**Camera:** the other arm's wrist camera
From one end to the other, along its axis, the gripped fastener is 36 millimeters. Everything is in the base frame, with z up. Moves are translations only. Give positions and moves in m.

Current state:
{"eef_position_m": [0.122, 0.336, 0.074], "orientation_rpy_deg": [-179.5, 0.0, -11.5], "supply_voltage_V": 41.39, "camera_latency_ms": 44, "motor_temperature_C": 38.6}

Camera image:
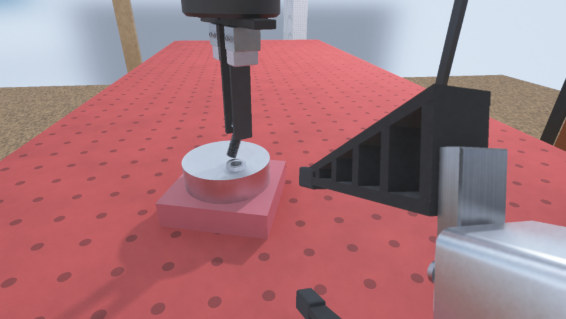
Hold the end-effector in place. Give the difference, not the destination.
[0.000, 0.000, 0.000]
